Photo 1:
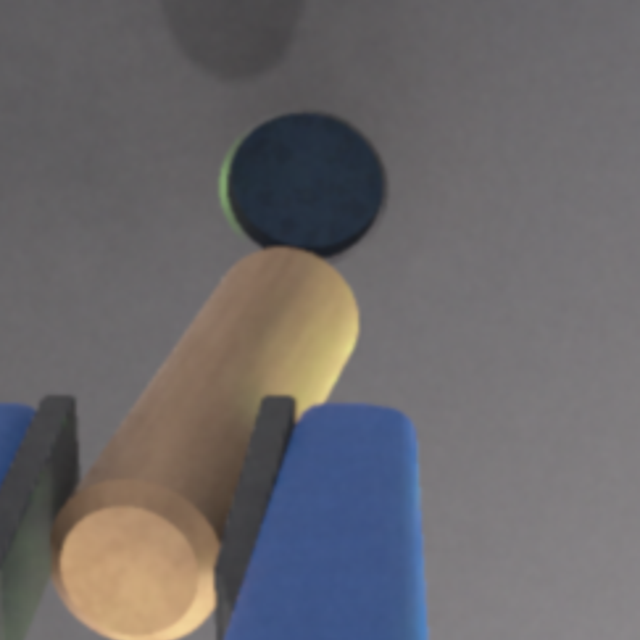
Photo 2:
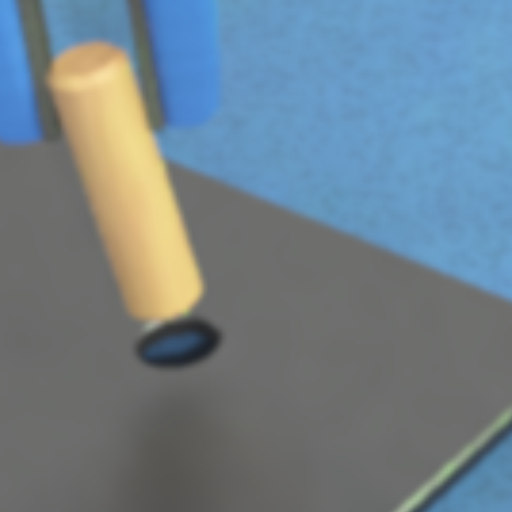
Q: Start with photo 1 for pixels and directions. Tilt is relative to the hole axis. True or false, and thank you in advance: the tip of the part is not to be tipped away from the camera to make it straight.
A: False
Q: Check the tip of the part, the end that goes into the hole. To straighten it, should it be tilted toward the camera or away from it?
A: Away from it
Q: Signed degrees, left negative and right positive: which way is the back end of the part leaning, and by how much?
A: -7°
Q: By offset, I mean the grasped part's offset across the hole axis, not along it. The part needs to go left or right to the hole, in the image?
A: Left
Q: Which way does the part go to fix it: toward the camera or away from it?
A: Toward the camera, 4 mm.
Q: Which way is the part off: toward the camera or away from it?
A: Away from the camera, 4 mm.
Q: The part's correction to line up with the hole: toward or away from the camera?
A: Toward
